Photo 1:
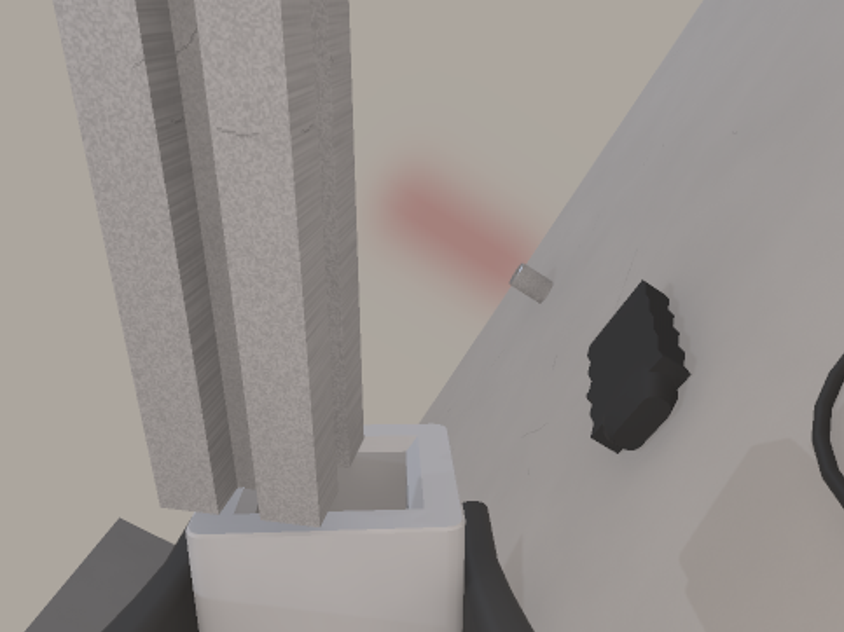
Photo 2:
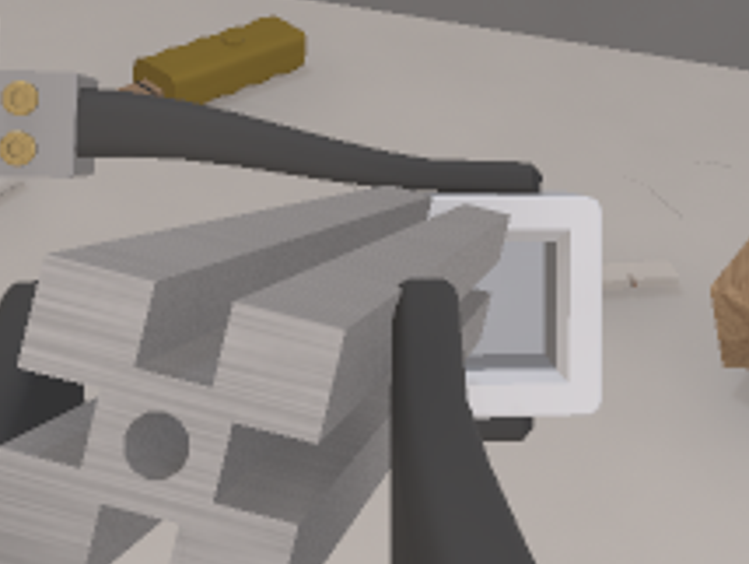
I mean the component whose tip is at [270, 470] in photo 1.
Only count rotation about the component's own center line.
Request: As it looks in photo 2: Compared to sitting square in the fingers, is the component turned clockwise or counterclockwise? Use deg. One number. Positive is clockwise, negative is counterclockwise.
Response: 13

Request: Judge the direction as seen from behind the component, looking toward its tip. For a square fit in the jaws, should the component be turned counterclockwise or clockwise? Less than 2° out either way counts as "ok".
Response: Counterclockwise

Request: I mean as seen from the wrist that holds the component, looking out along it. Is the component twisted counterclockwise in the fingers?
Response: No

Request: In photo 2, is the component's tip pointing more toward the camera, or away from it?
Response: Away
